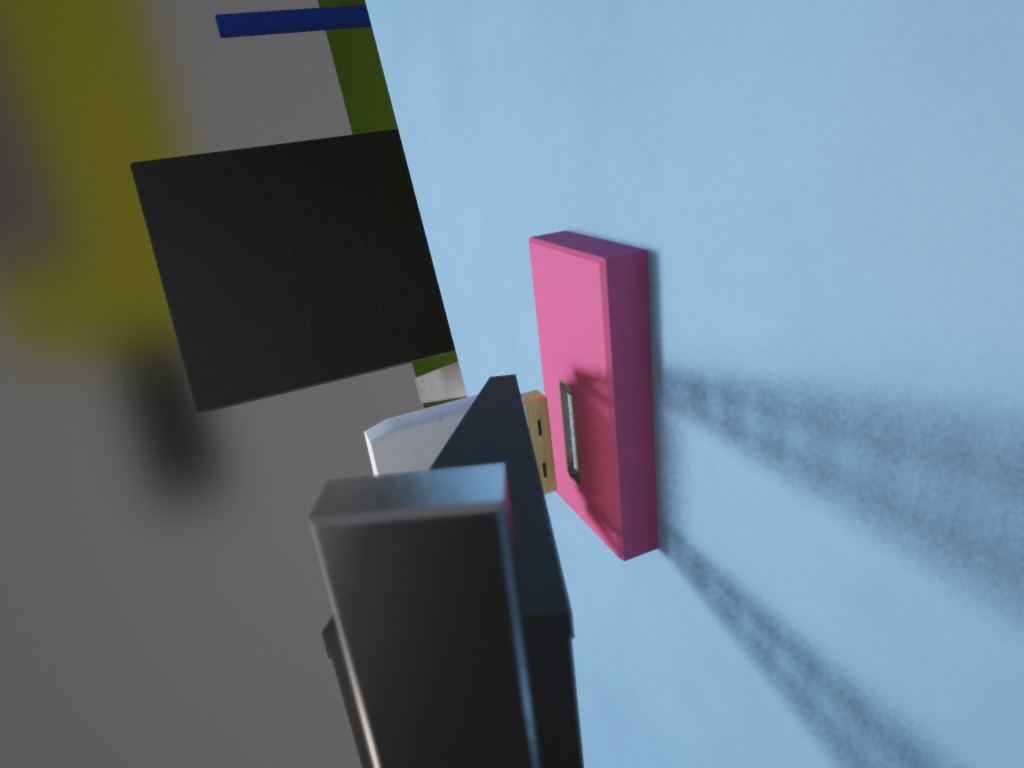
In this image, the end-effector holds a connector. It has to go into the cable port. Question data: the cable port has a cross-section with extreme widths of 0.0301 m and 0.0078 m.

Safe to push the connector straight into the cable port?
Yes. It's lined up and straight, so push it straight in.

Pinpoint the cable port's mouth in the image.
(570, 433)

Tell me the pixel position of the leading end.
(547, 440)

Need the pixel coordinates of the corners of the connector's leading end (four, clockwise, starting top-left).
(535, 387), (547, 396), (557, 492), (546, 480)

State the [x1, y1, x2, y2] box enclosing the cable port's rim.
[559, 380, 580, 486]

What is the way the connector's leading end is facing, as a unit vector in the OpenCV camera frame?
[0.92, -0.25, 0.31]

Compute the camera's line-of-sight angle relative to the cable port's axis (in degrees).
68°

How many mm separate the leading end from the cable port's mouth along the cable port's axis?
7 mm

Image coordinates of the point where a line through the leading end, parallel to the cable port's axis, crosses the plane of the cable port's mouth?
(570, 433)

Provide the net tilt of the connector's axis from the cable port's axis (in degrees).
0°
